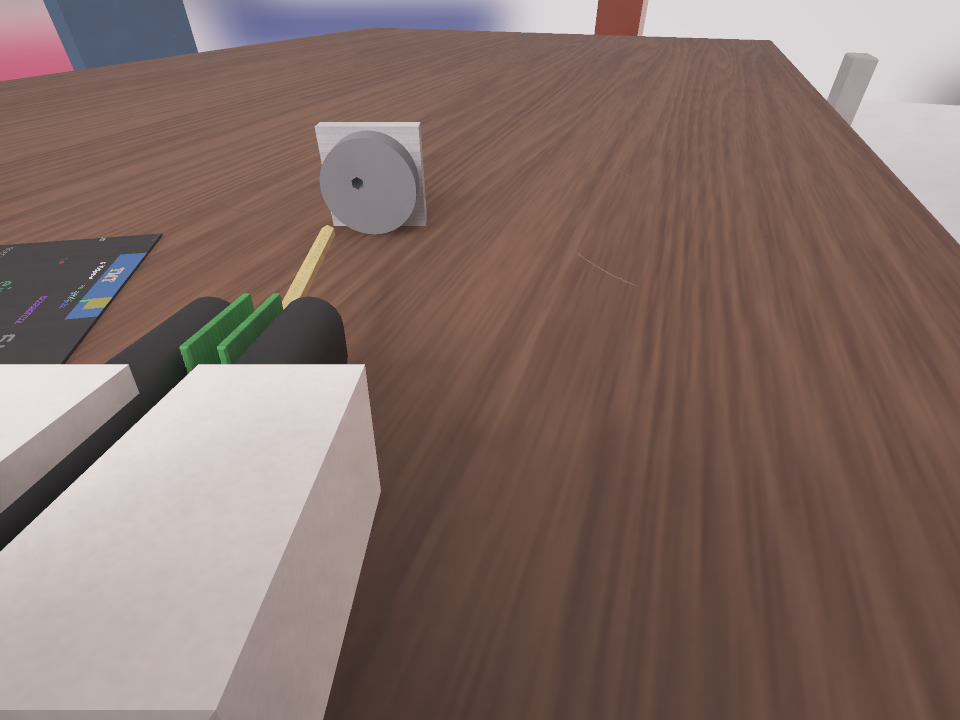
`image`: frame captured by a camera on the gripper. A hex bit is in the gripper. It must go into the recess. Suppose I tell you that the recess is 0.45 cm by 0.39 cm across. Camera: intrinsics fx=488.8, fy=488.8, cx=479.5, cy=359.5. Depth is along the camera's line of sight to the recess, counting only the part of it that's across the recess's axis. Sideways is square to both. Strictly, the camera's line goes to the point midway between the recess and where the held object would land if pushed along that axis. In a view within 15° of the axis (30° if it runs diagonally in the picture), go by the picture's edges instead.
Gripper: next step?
It's lined up and straight, so slide it straight in.

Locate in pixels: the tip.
(328, 231)

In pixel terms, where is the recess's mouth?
(357, 183)

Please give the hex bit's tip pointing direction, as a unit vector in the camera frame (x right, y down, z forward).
[-0.04, -0.62, 0.79]

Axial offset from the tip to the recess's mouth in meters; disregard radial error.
0.0413 m

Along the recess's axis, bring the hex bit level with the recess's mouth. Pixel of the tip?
(357, 183)
